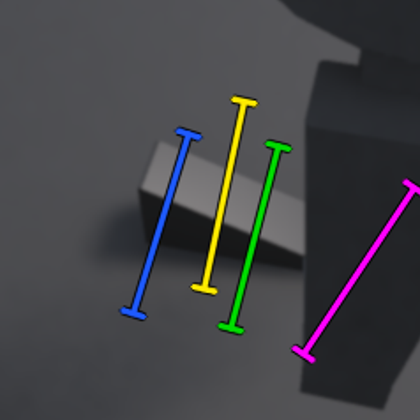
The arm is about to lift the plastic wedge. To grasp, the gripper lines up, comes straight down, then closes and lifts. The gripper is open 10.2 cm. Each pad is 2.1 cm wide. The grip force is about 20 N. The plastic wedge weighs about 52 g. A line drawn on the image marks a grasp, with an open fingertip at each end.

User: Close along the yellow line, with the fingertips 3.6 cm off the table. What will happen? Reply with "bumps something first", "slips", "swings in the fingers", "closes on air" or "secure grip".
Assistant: closes on air
